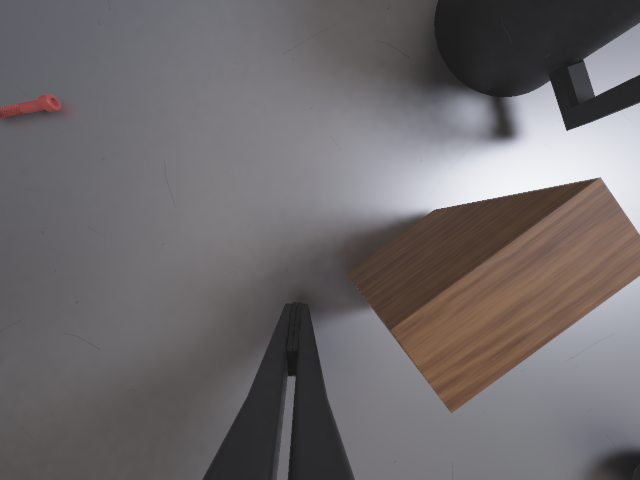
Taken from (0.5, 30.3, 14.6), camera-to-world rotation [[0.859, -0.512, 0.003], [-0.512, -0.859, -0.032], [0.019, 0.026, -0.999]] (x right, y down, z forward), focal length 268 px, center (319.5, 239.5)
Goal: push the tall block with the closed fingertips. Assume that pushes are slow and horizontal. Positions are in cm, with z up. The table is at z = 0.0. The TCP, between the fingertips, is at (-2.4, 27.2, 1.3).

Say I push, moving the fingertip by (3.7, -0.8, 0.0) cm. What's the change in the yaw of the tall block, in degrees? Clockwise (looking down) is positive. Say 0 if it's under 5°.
0

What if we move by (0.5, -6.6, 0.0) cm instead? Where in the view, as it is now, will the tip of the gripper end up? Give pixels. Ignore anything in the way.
(372, 418)

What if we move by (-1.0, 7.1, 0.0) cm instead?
(205, 202)

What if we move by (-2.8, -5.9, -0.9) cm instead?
(310, 428)

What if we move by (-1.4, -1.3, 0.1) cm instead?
(286, 353)
